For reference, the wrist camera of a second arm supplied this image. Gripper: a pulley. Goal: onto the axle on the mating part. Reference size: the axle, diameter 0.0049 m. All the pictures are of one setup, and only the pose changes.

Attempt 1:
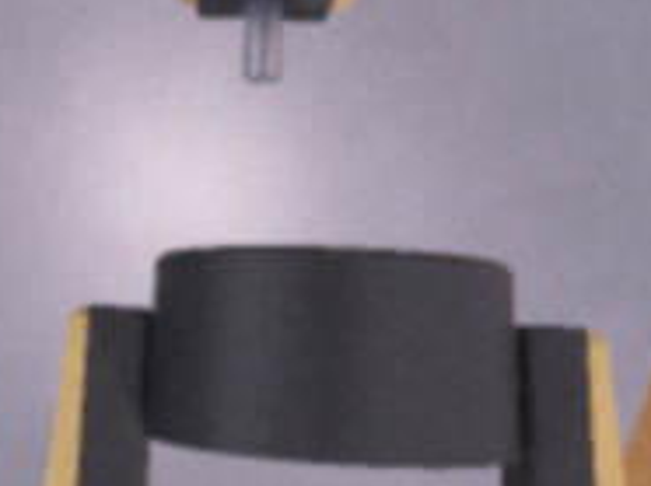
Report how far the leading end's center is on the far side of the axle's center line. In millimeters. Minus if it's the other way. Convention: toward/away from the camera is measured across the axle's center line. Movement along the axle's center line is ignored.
-6

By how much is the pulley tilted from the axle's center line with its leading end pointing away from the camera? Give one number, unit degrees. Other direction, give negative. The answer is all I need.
0
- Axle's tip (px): (262, 79)
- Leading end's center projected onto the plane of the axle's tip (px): (330, 67)
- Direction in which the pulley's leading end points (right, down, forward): [0.05, -0.97, 0.23]
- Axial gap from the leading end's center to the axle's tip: 24 mm

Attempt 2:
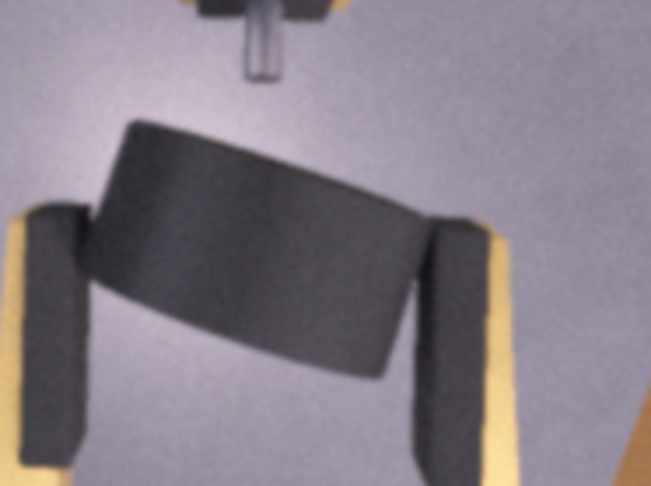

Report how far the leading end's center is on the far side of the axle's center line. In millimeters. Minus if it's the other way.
2

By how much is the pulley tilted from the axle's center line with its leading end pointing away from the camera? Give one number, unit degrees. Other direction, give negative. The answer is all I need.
-7
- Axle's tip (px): (262, 79)
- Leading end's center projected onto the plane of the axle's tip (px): (279, 83)
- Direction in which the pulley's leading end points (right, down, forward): [0.32, -0.94, 0.08]
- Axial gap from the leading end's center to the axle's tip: 11 mm

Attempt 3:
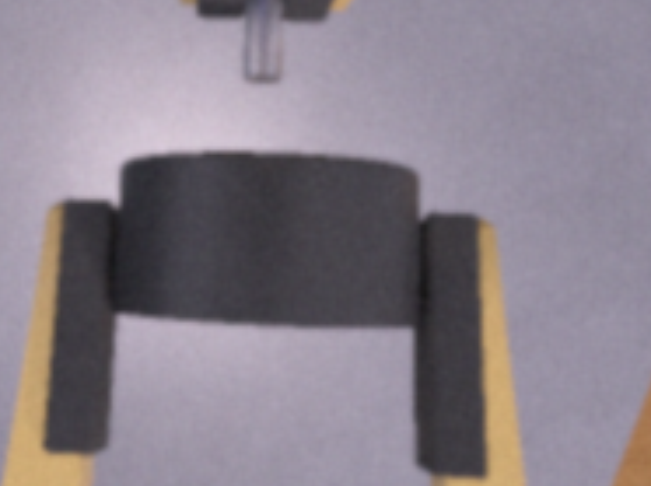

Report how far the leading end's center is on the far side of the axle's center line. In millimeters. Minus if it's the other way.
10

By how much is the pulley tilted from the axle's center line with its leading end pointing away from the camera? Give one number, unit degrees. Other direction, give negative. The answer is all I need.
-4
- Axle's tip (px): (262, 79)
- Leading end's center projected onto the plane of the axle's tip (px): (269, 98)
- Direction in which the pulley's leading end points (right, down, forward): [0.04, -0.99, 0.16]
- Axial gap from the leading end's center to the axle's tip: 10 mm

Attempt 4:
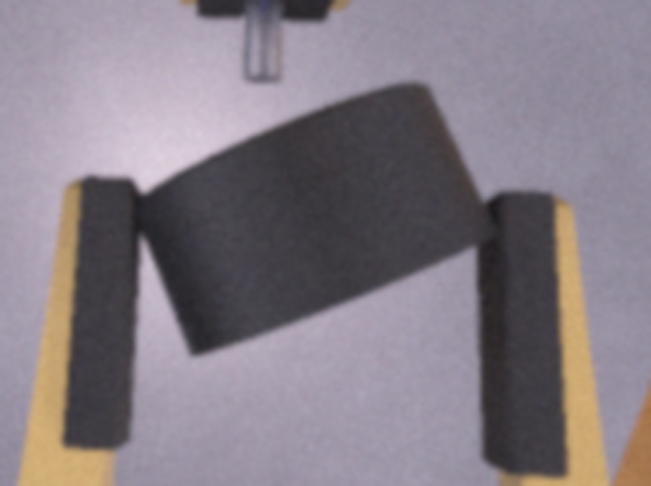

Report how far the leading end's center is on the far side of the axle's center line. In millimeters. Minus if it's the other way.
1

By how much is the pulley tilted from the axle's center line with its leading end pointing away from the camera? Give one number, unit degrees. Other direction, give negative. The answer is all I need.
-4
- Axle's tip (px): (262, 79)
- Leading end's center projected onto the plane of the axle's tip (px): (279, 81)
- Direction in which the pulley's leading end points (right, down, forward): [-0.37, -0.91, 0.19]
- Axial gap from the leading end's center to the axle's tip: 9 mm

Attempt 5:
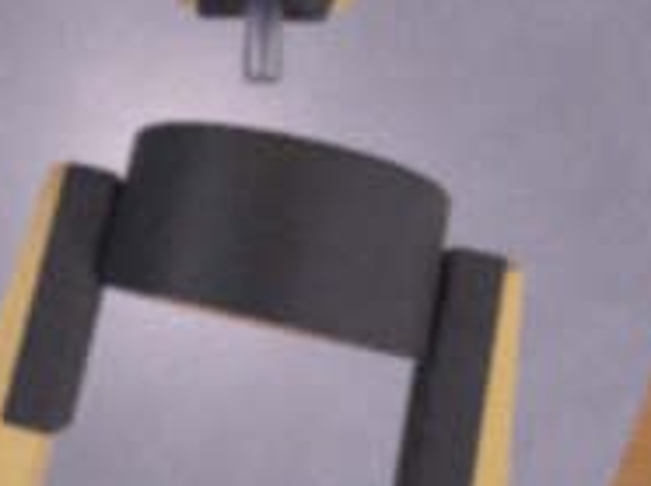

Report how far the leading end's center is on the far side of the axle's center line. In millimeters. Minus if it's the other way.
1
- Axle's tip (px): (262, 79)
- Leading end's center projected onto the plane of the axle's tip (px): (291, 82)
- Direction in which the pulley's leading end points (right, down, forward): [0.23, -0.95, 0.21]
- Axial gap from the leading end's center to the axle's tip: 11 mm

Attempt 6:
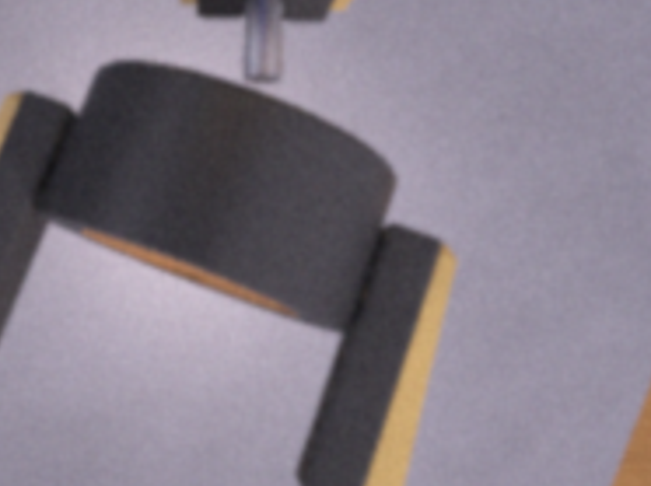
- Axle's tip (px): (262, 79)
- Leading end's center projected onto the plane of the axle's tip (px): (246, 78)
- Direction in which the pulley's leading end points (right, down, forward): [0.36, -0.91, 0.21]
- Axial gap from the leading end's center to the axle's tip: 6 mm

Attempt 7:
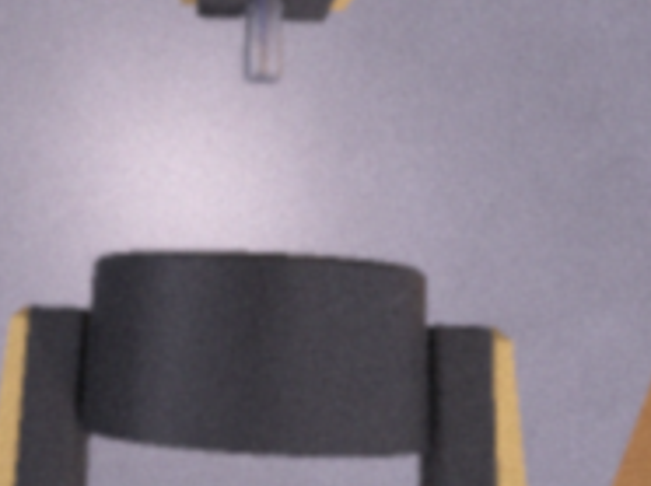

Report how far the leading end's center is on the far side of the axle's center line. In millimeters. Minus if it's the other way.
0

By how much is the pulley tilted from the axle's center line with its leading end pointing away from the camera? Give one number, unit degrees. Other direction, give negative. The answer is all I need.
0
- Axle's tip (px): (262, 79)
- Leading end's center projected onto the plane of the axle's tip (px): (262, 79)
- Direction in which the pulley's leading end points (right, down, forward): [0.05, -0.97, 0.23]
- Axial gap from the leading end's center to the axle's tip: 24 mm

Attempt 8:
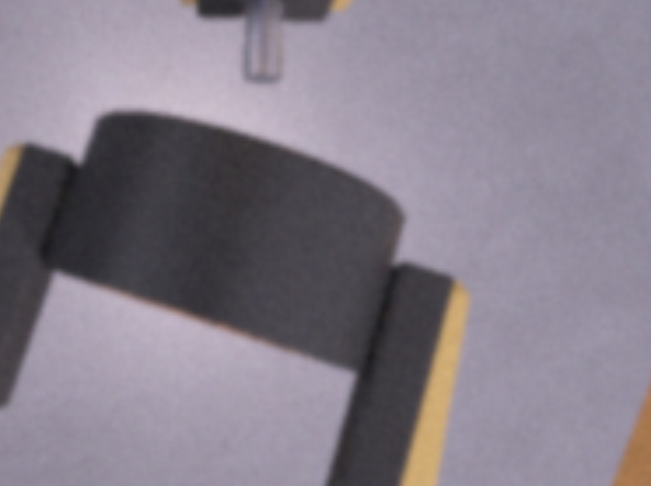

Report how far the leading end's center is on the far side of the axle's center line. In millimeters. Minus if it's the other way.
0
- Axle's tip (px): (262, 79)
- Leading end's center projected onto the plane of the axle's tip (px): (251, 79)
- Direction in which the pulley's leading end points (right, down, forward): [0.31, -0.93, 0.21]
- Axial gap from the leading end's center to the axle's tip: 12 mm
